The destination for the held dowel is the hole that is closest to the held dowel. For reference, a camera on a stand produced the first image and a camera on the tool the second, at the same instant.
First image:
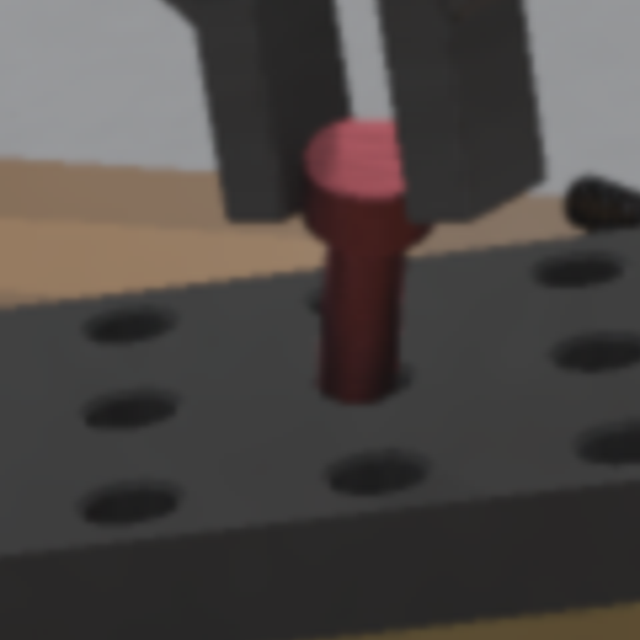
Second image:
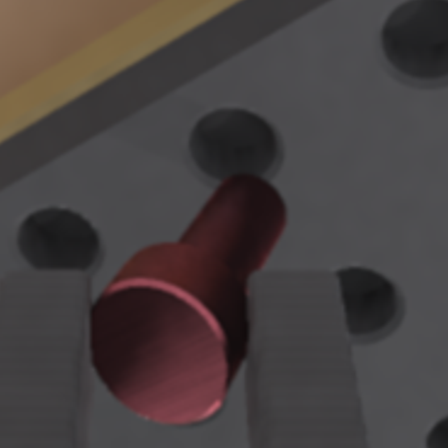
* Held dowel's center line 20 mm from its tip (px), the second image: (202, 282)
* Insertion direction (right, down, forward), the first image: [0.13, 0.84, 0.52]
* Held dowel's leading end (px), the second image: (249, 210)
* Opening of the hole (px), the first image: (377, 472)
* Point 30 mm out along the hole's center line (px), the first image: (356, 262)
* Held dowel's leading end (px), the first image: (356, 381)

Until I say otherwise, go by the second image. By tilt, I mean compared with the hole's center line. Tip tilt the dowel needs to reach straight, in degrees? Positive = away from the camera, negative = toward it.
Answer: -7.9°

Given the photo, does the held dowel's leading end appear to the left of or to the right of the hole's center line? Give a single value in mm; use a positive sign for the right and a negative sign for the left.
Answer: +3.1

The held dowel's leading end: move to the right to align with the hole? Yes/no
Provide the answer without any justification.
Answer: No
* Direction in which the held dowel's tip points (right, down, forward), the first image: [-0.01, 0.67, 0.74]
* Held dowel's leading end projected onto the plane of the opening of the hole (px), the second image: (252, 159)

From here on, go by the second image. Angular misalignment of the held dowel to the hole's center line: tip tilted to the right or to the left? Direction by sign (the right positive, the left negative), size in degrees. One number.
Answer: +16.0

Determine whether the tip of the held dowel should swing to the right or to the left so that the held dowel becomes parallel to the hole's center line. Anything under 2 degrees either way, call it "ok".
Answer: Left
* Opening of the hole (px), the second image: (232, 149)
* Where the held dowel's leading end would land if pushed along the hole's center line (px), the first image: (365, 464)
